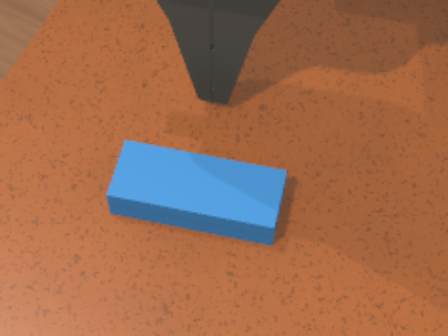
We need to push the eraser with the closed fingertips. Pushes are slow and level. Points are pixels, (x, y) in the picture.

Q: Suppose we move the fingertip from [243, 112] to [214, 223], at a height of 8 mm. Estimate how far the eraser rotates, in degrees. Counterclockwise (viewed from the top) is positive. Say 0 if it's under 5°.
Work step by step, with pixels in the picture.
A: In the picture, it goes mostly down.
The center of mass is at [197, 192].
The push's line passes right of the center of mass.
Pushing down, right of the center of mass, turns it clockwise.
Answer: -33
